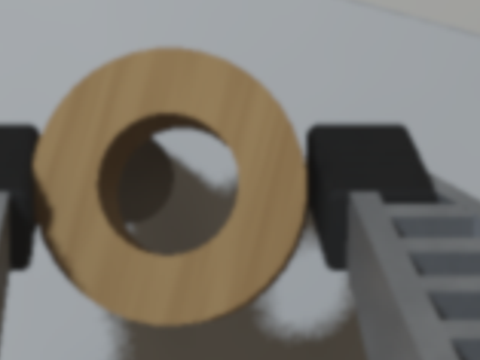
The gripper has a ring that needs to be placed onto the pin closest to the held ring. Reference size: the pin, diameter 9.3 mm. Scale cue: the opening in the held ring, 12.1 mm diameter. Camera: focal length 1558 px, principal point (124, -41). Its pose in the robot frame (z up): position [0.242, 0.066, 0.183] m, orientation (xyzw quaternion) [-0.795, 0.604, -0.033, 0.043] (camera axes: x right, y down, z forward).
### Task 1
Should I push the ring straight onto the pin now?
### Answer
Not yet. Tilt the ring's back end 8° right and 6° down in the image, pivoting on its leading end. Shift the ring 5 mm left and 1 mm up in the image. Then guide it straight on.
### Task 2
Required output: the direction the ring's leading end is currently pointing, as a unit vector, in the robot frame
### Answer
[-0.07, -0.16, -0.98]
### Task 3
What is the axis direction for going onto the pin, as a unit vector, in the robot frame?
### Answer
[0.00, 0.00, -1.00]
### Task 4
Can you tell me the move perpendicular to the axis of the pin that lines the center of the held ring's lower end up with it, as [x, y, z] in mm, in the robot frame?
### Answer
[-0.1, 5.2, 0.0]
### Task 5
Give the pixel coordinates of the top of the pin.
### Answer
(127, 176)
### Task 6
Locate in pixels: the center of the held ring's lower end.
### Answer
(182, 194)
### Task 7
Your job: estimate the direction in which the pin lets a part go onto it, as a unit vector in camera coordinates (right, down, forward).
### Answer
[0.00, 0.11, 0.99]
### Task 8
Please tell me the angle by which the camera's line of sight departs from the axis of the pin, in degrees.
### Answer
2°
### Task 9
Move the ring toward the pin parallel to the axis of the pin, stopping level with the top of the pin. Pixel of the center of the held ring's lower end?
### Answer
(178, 189)
